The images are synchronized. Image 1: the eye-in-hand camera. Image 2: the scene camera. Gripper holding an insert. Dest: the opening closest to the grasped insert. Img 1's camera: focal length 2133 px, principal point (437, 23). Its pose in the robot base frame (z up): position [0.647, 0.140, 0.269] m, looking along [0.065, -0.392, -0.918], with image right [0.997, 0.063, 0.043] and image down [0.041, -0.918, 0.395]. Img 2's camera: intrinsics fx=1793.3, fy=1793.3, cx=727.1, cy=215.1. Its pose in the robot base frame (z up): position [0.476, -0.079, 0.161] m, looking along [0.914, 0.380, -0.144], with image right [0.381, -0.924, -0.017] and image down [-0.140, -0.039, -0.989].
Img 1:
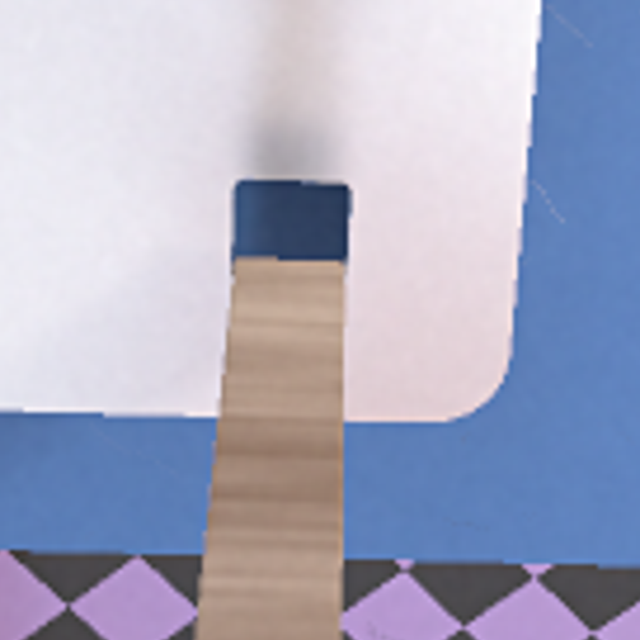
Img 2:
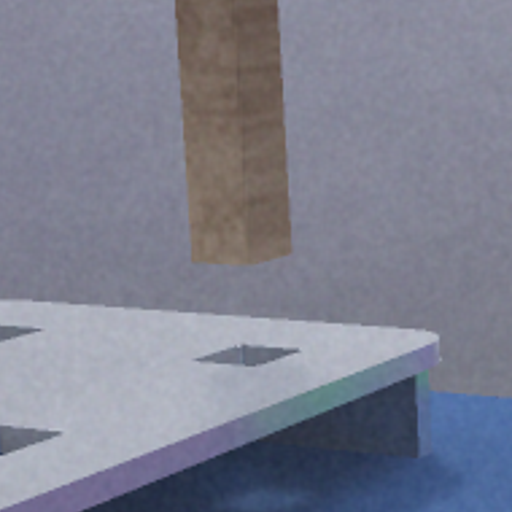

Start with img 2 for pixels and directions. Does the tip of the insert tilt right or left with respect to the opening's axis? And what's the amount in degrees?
0°
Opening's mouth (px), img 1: (290, 234)
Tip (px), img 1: (287, 308)
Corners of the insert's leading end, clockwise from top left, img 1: (234, 257), (345, 262), (340, 357), (231, 354)
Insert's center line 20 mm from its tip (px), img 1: (279, 460)
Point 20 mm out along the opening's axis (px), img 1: (285, 367)
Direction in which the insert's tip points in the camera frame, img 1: [-0.03, -0.40, 0.92]
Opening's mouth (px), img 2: (247, 354)
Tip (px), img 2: (242, 257)
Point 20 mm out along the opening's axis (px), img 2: (238, 188)
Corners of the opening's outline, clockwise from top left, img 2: (188, 360), (240, 343), (305, 349), (256, 366)
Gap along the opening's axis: 12 mm
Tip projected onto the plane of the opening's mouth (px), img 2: (248, 354)
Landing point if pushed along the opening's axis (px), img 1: (291, 234)
